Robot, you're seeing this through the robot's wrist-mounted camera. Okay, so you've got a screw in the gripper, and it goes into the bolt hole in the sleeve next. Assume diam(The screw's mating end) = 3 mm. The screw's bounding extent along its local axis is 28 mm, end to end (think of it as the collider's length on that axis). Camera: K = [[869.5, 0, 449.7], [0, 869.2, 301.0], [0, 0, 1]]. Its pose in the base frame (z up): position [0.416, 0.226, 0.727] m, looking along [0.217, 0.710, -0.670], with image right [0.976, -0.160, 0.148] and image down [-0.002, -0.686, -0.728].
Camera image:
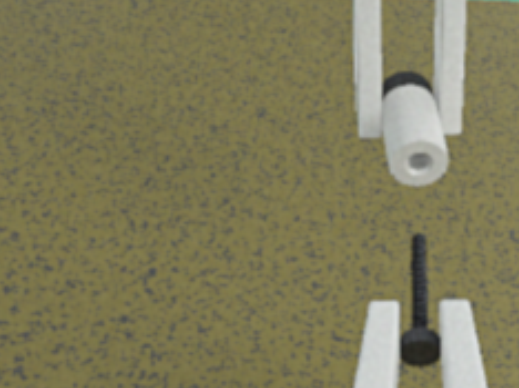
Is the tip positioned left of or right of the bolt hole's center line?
left

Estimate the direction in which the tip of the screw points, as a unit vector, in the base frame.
[0.12, 0.99, 0.07]

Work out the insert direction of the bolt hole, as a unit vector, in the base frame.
[0.00, 1.00, 0.06]

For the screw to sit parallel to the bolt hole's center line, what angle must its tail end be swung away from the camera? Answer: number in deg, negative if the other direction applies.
1

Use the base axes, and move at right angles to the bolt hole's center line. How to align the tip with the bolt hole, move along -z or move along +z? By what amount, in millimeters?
+z, 1.8 mm

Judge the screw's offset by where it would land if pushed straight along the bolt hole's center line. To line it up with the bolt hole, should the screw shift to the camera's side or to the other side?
the camera's side

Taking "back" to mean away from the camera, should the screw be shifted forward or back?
forward

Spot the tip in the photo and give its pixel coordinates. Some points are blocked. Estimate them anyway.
[418, 238]

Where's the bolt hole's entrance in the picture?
[419, 163]

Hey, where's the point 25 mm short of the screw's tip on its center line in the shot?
[419, 341]

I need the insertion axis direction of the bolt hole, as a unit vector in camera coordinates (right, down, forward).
[-0.15, -0.73, 0.67]

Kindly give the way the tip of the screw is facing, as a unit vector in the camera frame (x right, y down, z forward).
[-0.03, -0.73, 0.68]

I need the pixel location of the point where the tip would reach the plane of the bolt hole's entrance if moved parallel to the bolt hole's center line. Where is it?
[406, 170]

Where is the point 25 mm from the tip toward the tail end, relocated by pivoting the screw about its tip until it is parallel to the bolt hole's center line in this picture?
[437, 341]

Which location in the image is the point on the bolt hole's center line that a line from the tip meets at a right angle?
[432, 231]

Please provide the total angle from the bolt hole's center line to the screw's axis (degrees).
7°
